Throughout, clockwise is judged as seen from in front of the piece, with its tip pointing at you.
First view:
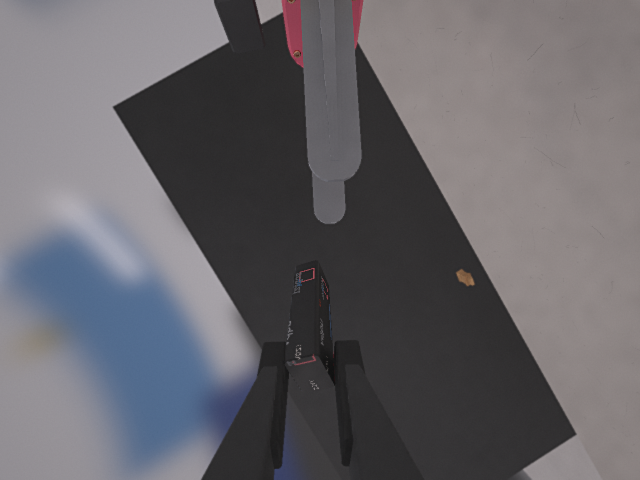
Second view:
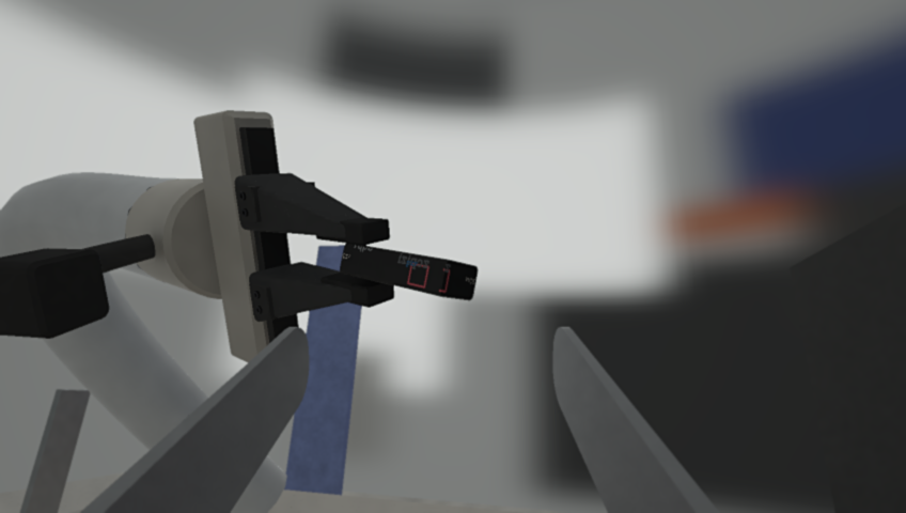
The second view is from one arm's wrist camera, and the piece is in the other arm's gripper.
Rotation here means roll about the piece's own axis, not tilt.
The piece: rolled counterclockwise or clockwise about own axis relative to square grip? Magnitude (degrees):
Clockwise, 20°
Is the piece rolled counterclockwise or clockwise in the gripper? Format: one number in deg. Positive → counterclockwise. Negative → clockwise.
-20
